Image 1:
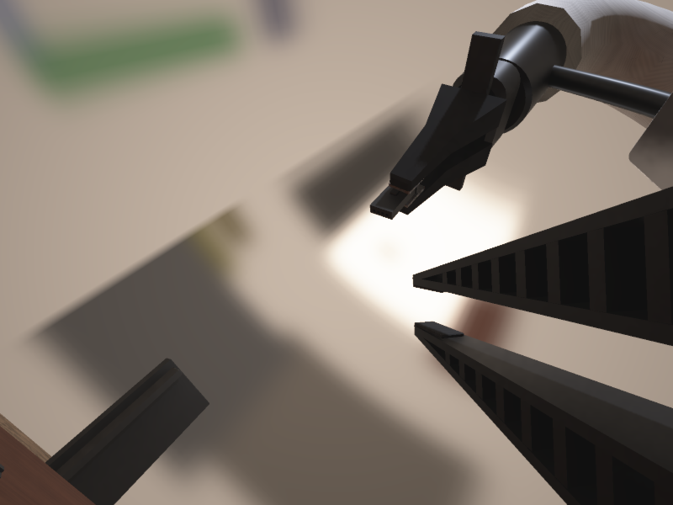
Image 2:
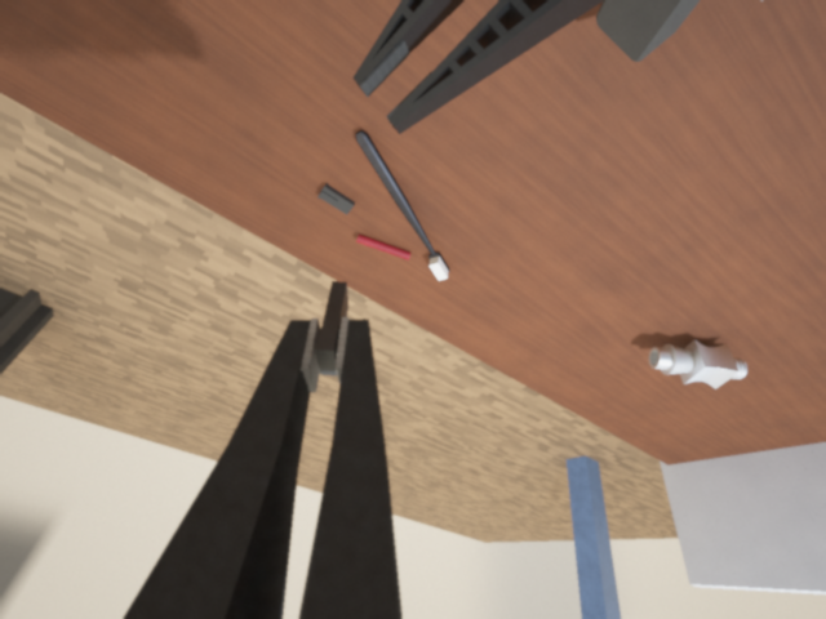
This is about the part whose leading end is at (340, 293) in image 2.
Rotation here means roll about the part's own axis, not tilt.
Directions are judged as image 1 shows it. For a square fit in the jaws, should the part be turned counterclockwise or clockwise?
Clockwise
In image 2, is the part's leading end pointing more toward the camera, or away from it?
Away
